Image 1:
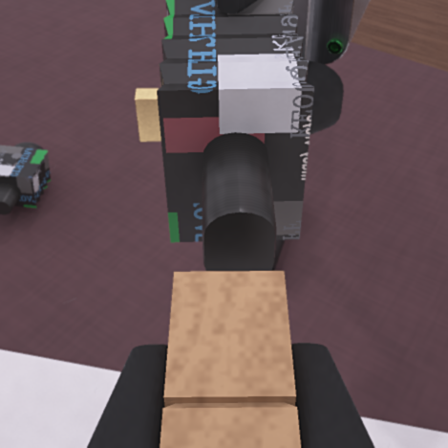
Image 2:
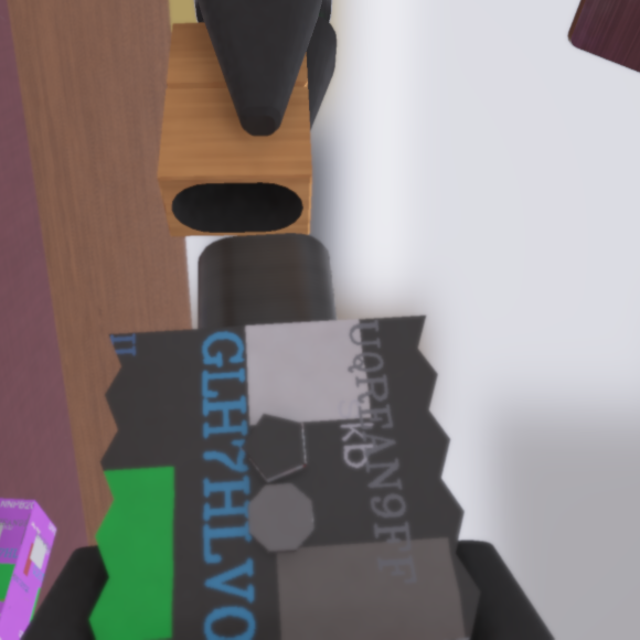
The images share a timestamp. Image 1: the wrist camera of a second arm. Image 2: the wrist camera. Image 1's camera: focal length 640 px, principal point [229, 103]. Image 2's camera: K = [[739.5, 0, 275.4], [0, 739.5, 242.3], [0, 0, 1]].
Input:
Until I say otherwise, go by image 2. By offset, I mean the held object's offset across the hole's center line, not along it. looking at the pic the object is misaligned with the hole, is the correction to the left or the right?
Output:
to the left
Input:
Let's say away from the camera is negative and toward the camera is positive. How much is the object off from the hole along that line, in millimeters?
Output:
+2.0 mm
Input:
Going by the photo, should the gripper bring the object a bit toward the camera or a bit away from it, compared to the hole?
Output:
A bit away from the camera, 2.0 mm.
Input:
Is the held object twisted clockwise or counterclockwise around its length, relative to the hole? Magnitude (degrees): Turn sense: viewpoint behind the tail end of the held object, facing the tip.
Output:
0°
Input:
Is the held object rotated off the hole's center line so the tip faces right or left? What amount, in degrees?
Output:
3° left
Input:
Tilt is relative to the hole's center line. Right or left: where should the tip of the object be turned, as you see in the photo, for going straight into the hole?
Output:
right
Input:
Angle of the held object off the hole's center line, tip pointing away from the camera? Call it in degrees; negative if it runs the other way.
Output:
-1
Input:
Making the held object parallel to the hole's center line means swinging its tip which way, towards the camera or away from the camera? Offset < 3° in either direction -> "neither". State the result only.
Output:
neither
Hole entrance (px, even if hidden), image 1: [229, 320]
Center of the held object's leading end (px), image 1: [239, 251]
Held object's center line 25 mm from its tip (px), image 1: [234, 153]
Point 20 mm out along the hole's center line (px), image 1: [228, 230]
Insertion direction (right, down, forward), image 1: [0.01, 0.58, -0.81]
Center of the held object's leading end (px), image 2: [263, 255]
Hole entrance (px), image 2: [237, 208]
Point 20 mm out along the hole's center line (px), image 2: [235, 311]
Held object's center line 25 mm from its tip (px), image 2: [272, 404]
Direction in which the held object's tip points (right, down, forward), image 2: [-0.06, -0.84, 0.54]
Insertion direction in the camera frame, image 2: [-0.01, -0.83, 0.56]
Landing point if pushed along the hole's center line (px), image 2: [263, 201]
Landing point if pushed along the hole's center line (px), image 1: [240, 303]
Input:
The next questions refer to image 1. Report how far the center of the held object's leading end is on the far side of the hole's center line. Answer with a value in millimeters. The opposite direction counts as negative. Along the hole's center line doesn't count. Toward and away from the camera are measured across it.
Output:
-4.4
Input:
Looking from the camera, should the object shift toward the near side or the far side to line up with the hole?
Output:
Far side
